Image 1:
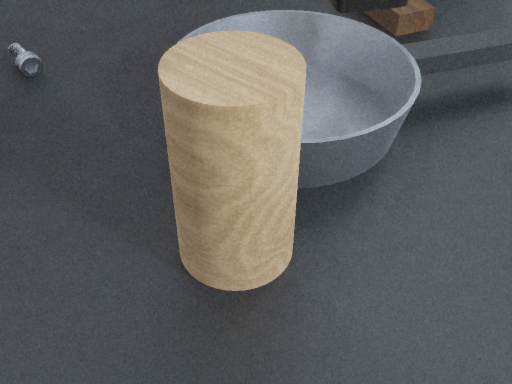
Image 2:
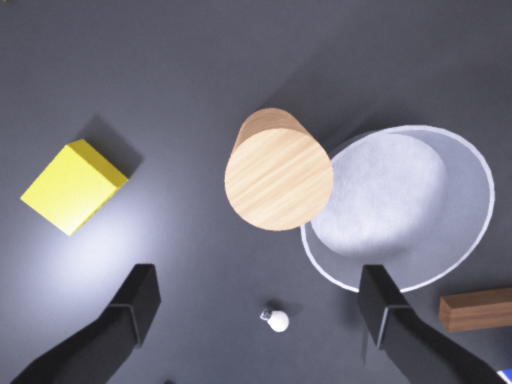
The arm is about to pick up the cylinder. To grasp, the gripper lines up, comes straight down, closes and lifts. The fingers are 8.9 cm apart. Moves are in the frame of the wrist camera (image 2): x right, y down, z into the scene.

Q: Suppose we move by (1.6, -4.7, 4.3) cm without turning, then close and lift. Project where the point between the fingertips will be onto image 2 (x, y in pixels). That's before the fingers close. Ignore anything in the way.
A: (284, 182)

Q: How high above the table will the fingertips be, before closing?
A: 10.5 cm

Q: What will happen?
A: It's held firmly, and lifts cleanly.

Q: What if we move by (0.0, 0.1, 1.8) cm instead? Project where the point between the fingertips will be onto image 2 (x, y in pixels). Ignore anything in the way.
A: (258, 273)

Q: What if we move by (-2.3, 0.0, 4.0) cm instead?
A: (219, 261)

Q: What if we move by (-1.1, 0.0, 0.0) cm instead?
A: (234, 283)
